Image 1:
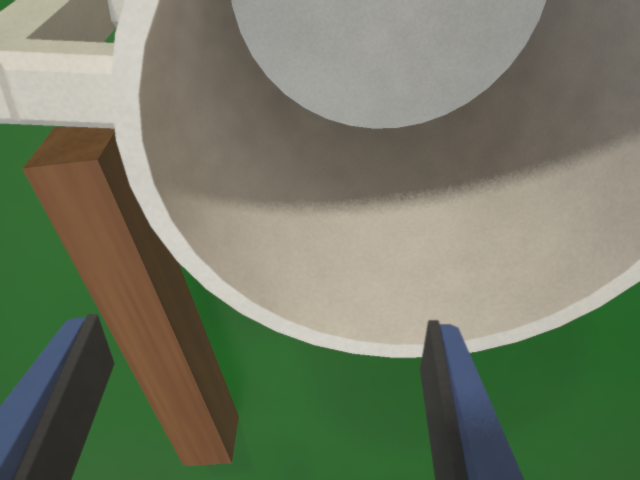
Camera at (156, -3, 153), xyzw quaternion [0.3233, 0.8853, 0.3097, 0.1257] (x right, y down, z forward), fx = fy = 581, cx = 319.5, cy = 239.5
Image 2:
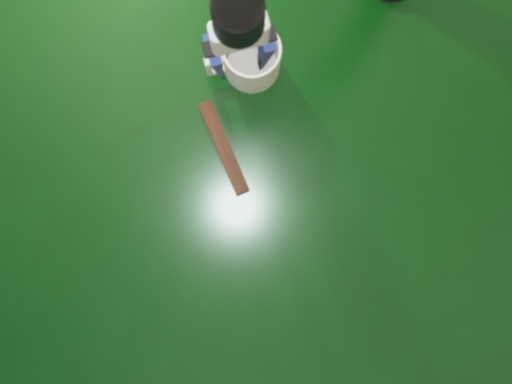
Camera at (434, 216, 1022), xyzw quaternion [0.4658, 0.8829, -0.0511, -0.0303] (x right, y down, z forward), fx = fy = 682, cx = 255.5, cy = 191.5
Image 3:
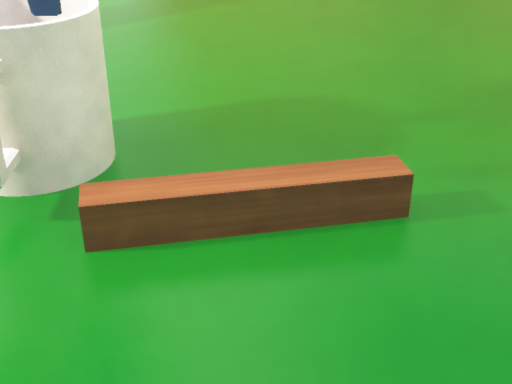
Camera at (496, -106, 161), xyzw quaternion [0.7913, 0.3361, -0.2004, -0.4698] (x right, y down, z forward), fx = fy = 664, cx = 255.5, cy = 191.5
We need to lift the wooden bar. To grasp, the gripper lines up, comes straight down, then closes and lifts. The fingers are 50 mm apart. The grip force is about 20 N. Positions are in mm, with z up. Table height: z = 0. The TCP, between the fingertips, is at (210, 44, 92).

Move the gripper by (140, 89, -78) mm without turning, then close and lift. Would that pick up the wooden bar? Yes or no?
Yes

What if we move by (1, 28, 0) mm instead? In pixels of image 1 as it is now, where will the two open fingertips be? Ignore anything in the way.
(227, 420) and (503, 426)
